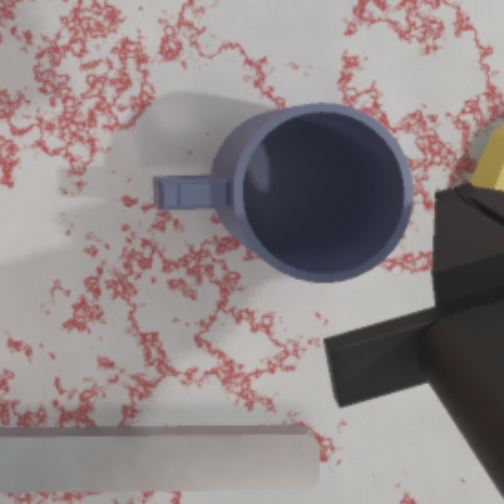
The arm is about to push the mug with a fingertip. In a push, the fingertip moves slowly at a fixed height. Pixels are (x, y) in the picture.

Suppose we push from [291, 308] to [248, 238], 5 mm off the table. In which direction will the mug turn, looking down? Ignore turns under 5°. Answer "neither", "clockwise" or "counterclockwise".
clockwise

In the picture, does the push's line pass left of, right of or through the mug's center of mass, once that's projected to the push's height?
Left of it

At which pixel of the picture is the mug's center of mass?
[284, 187]
